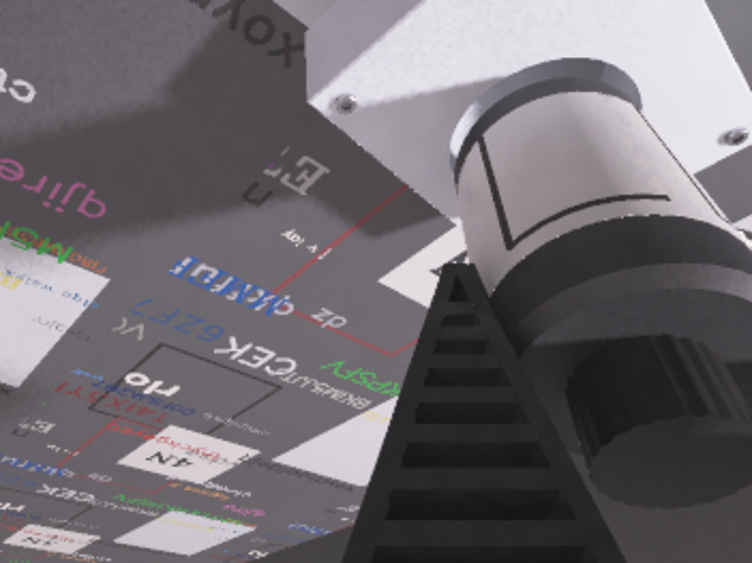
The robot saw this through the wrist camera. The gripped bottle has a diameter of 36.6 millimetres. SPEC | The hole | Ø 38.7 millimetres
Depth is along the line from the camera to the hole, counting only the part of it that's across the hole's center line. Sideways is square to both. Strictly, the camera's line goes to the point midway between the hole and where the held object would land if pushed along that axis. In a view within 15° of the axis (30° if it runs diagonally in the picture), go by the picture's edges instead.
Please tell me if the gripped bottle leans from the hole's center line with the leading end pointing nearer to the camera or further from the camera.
Further
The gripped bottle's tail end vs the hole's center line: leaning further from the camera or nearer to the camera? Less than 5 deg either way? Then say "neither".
Nearer
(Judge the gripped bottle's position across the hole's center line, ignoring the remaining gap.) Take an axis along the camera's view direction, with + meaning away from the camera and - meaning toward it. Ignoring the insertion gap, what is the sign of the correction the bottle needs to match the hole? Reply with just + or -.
+
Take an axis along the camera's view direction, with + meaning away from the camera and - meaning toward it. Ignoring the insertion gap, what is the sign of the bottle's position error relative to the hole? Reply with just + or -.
-
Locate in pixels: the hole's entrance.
(542, 140)
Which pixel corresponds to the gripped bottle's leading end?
(546, 162)
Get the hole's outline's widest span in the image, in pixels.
203 px
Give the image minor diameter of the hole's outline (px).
132 px
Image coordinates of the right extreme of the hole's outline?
(641, 97)
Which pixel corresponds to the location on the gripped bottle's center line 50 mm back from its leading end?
(620, 335)
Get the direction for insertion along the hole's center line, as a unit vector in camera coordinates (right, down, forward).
[0.00, -0.79, 0.61]
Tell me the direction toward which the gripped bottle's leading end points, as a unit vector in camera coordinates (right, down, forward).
[0.12, -0.64, 0.76]
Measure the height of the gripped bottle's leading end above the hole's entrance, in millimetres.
8 mm
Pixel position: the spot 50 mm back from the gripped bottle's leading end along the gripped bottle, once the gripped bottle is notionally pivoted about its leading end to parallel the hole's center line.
(633, 380)
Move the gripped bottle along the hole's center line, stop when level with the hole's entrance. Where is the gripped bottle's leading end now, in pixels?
(536, 136)
